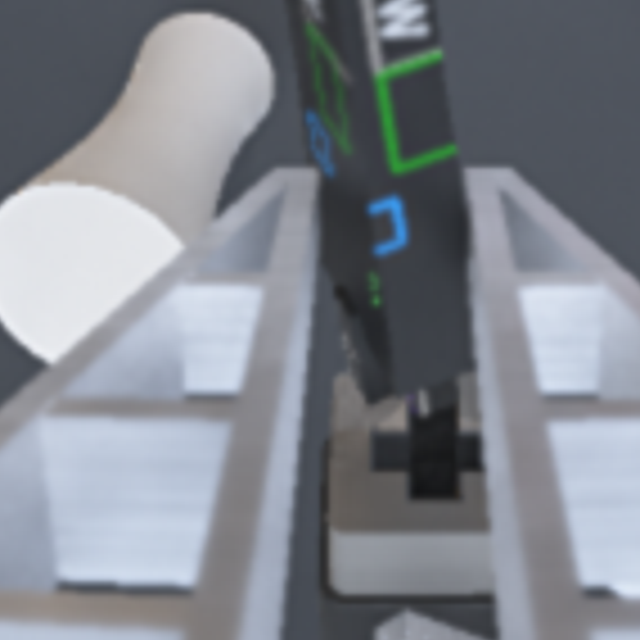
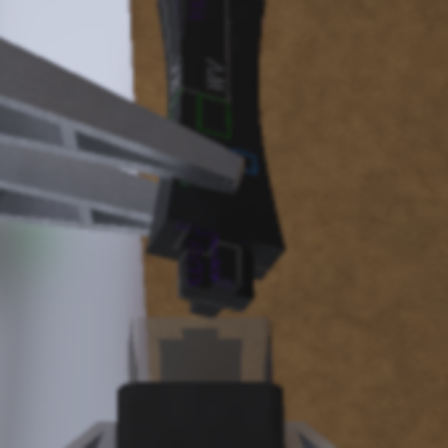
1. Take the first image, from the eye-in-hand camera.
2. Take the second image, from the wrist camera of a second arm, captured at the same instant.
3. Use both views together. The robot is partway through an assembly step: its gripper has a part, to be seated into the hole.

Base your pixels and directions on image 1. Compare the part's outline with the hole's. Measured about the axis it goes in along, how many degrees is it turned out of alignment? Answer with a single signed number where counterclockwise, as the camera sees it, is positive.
+23 degrees

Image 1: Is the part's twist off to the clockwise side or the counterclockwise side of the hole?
counterclockwise

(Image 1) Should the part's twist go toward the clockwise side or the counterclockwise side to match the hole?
clockwise

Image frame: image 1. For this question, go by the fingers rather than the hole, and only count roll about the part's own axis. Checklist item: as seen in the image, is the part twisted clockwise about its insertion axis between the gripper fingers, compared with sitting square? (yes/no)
No

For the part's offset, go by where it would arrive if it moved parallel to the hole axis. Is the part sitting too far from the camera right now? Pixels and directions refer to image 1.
Yes

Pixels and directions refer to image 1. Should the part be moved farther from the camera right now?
No

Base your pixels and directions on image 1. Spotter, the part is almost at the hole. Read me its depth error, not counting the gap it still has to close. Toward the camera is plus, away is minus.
-2.5 mm

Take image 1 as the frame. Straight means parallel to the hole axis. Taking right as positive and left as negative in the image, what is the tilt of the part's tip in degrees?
7°

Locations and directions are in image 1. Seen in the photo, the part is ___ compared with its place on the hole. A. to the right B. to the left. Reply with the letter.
B
